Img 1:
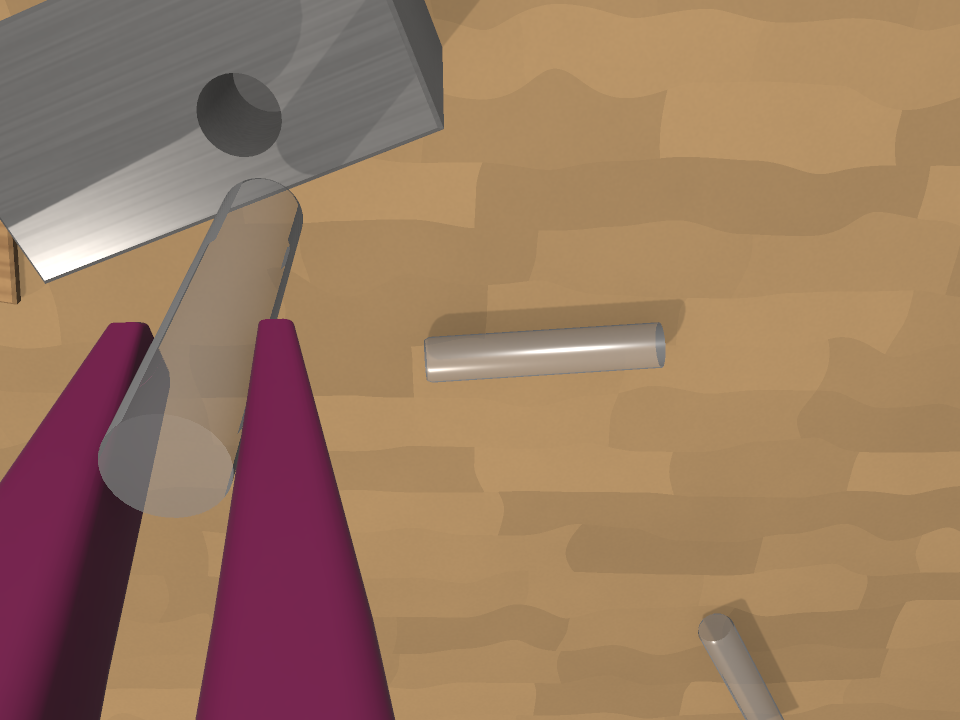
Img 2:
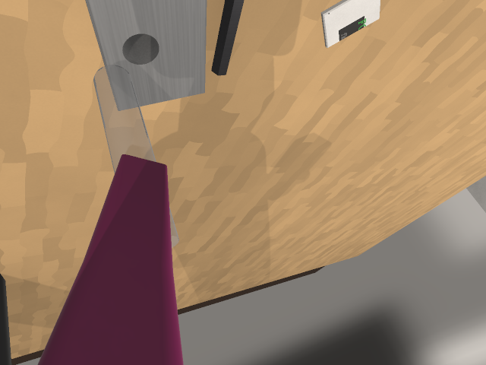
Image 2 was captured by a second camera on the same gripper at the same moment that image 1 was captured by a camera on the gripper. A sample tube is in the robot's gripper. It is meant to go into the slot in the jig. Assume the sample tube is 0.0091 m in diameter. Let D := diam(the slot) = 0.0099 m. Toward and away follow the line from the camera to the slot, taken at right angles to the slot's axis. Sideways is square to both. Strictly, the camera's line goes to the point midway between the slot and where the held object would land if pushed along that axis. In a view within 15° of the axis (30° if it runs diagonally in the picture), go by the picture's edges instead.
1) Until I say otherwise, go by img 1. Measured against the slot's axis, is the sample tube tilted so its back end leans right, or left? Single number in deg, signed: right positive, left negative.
2
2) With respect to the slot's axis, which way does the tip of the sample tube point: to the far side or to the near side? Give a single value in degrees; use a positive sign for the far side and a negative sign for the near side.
0
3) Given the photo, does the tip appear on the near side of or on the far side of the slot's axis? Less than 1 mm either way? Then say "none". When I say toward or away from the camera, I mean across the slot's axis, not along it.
Far side
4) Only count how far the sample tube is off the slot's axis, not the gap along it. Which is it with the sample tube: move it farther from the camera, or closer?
Move it closer to the camera, 5.4 mm.
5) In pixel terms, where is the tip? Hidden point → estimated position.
(263,213)
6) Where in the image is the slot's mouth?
(239,116)
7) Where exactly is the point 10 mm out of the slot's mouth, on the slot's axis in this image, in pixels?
(221,140)
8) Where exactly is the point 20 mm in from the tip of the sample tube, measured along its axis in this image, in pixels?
(233,291)
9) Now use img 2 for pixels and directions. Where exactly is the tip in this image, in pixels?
(112,77)
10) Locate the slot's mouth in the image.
(141,49)
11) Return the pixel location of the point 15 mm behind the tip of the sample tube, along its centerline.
(123,122)
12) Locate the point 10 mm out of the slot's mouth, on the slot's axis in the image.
(150,74)
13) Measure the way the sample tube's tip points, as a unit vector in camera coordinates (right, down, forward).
[-0.35, -0.83, 0.43]
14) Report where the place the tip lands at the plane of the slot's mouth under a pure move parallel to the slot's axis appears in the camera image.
(105,55)
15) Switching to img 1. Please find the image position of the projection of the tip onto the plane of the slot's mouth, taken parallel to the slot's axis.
(275,188)
